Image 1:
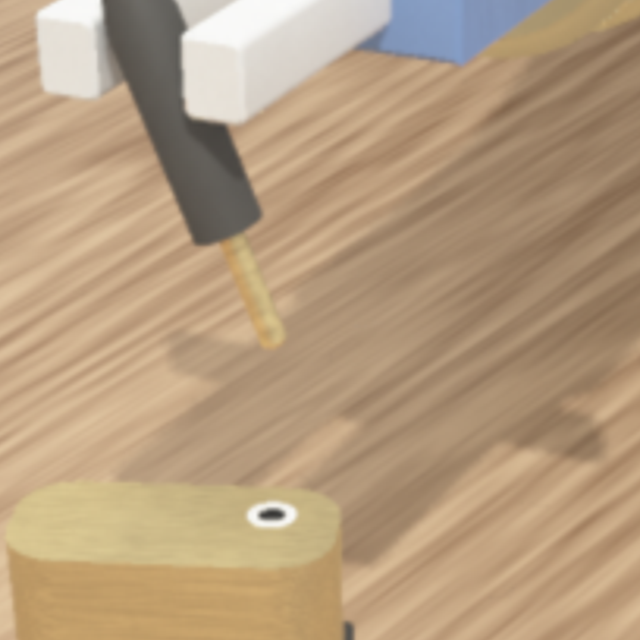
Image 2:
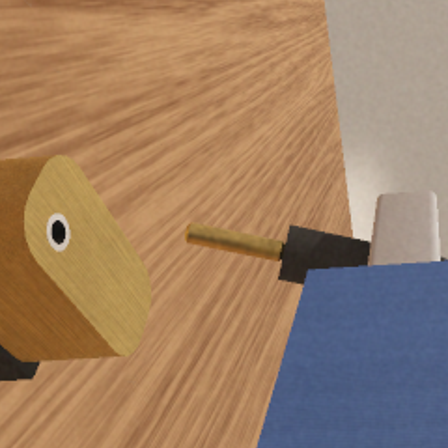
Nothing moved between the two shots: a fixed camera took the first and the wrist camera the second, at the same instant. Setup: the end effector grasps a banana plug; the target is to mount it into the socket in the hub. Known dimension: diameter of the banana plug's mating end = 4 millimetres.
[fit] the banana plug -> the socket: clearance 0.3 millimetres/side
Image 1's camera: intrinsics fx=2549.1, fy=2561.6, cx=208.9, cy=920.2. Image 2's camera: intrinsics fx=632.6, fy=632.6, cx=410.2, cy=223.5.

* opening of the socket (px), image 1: (271, 515)
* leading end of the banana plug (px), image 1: (275, 344)
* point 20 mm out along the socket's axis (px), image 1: (267, 392)
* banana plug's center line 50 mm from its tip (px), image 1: (137, 9)
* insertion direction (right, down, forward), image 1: [0.05, 0.79, 0.61]
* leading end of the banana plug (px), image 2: (186, 232)
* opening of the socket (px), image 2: (58, 232)
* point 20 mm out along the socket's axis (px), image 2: (160, 225)
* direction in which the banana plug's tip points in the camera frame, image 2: [-0.96, -0.21, -0.18]
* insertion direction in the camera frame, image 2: [-1.00, 0.07, 0.05]
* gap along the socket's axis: 26.0 mm
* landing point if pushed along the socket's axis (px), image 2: (49, 241)
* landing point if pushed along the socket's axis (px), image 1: (281, 505)

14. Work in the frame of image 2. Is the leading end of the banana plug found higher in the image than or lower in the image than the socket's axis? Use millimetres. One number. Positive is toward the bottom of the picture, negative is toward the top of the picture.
+1.6

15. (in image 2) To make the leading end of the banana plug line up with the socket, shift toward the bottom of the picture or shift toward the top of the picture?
up

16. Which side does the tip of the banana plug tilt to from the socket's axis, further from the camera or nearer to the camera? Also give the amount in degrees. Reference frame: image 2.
nearer, 13°

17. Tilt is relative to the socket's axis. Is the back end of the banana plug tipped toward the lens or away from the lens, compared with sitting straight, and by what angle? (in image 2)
Away from the lens, 13°

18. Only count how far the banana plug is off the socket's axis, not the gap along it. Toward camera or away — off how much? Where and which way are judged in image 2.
2.9 mm toward the camera.

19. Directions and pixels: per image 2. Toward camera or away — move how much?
2.9 mm away from the camera.

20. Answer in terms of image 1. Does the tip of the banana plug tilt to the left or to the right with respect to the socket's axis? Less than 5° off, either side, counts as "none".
right

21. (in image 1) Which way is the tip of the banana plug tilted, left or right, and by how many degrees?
Right, 20 degrees

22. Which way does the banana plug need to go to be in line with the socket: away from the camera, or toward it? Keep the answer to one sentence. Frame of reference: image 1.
It needs to go toward the camera.

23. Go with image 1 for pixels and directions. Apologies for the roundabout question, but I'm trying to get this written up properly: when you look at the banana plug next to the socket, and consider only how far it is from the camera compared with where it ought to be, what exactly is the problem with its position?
It's too far from the camera
